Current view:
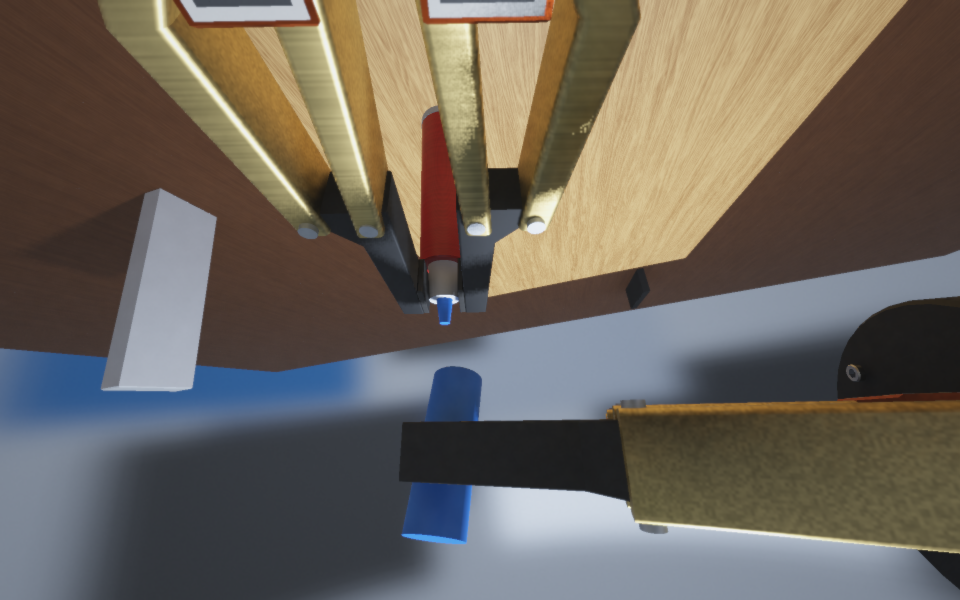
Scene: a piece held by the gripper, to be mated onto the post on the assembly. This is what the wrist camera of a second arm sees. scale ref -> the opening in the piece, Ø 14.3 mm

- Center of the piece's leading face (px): [458, 378]
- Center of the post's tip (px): [444, 323]
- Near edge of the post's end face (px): [444, 321]
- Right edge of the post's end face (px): [449, 323]
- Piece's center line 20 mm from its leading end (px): [449, 433]
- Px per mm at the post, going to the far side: 0.7
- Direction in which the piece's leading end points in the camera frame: [0.09, -0.75, 0.65]
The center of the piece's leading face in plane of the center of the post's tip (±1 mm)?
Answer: No
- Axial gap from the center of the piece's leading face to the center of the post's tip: 22 mm
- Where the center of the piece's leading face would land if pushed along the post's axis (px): [456, 321]
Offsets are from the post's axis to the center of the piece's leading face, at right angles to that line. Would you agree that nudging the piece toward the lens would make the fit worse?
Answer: Yes
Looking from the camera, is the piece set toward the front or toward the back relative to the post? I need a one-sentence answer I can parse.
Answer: It is set toward the front.
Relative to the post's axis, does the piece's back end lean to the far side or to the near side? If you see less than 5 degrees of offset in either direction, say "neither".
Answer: Near side
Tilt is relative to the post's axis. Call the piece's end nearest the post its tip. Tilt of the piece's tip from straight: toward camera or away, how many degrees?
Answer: Away, 21.4°
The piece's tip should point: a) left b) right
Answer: a
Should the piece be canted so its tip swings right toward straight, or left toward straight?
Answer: Left
